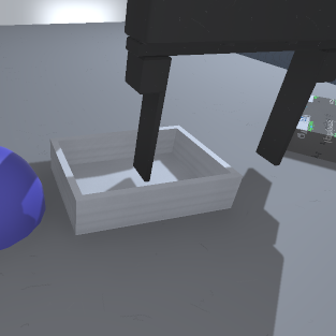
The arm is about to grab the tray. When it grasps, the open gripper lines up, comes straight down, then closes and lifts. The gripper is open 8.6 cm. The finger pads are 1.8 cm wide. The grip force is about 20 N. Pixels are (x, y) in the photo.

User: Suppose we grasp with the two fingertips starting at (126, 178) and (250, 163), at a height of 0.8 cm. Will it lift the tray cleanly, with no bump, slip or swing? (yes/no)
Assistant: yes
